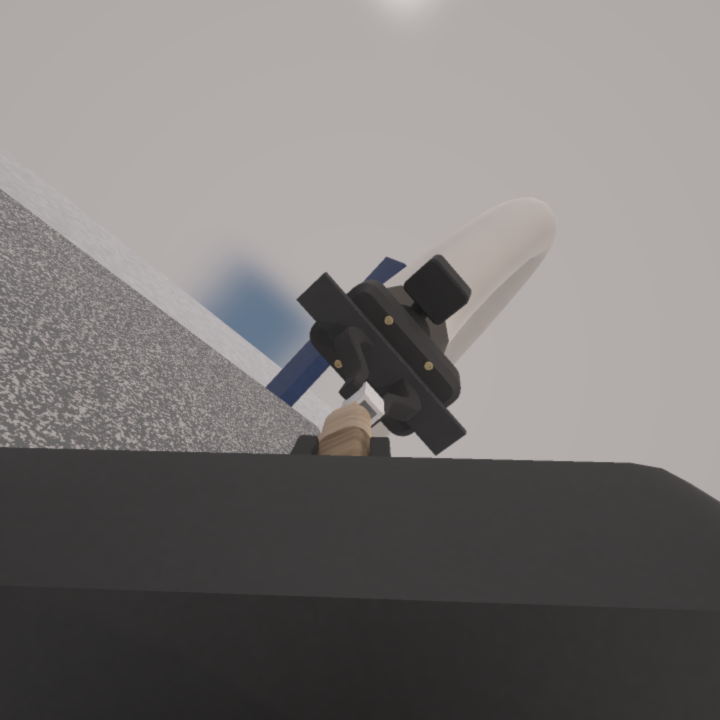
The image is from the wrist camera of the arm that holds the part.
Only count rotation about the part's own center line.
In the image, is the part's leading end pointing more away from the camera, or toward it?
Away
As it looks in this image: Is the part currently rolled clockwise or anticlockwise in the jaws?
Anticlockwise
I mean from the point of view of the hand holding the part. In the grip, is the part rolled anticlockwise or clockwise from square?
Anticlockwise
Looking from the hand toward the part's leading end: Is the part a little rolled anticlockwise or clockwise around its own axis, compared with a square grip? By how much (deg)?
25.0° anticlockwise
